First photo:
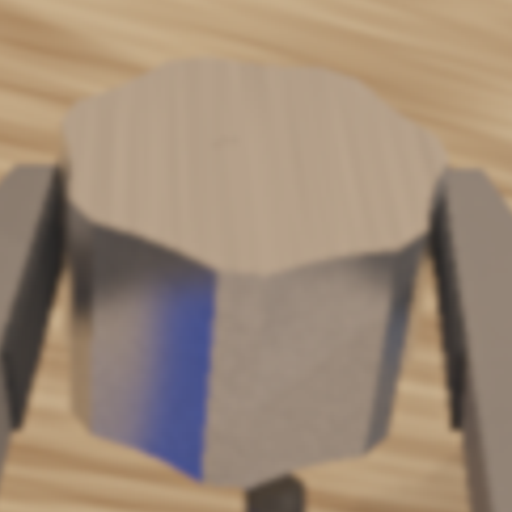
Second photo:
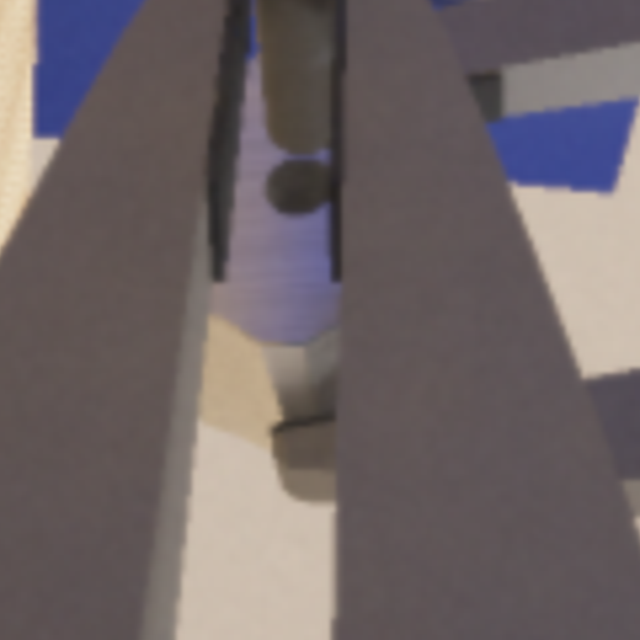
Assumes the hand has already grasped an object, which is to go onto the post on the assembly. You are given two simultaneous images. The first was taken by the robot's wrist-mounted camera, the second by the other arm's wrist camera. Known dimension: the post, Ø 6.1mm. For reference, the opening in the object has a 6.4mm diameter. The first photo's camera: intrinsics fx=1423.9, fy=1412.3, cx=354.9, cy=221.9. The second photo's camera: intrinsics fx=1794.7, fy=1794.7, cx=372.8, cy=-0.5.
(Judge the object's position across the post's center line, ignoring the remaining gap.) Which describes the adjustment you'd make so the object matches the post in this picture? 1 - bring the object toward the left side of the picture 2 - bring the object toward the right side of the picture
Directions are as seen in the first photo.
2
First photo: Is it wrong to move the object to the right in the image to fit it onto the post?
No
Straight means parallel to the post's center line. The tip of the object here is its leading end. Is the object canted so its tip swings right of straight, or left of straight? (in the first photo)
Left
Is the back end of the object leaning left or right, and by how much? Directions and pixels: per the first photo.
Right, 7°
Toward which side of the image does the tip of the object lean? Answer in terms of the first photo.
Left
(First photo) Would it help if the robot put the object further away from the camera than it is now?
No
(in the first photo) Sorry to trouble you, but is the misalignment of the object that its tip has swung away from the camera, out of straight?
Yes
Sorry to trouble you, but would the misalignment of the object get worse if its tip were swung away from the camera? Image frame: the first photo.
Yes
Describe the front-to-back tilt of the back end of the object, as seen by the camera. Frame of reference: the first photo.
Leaning toward the camera
